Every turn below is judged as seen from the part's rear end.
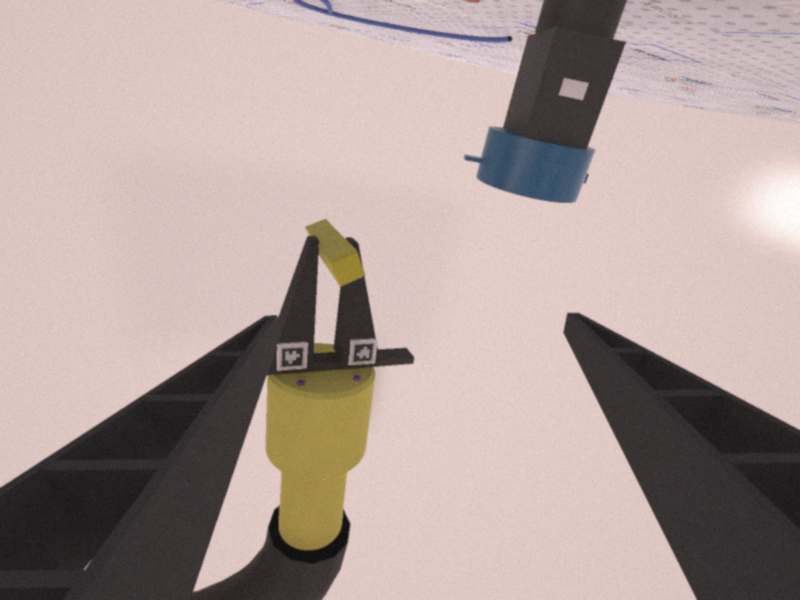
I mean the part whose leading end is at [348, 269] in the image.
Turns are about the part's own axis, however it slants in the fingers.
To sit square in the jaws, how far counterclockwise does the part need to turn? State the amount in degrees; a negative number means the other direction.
25
